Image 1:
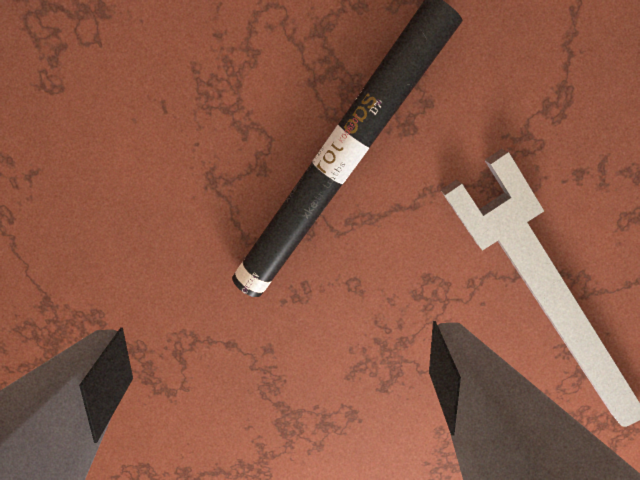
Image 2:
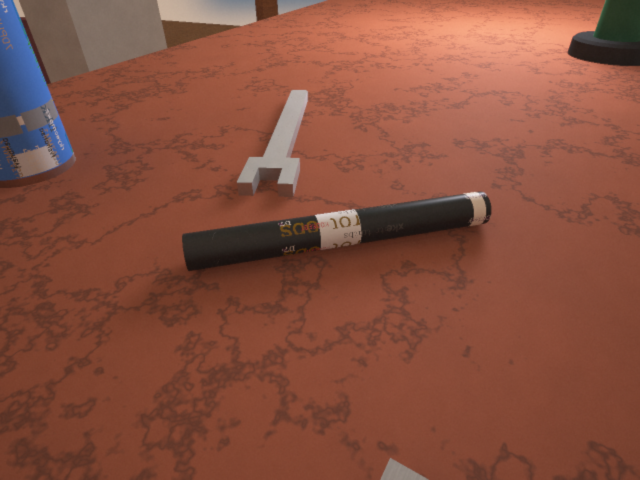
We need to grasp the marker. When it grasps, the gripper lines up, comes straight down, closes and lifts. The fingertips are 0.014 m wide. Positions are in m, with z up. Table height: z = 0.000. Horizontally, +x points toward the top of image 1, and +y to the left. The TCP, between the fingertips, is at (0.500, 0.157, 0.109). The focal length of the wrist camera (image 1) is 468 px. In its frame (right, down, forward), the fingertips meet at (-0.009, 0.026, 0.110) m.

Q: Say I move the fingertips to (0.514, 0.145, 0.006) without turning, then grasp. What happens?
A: It's held firmly, and lifts cleanly.

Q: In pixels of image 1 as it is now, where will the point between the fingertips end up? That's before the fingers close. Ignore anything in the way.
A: (324, 179)

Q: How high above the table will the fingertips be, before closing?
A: 0.006 m
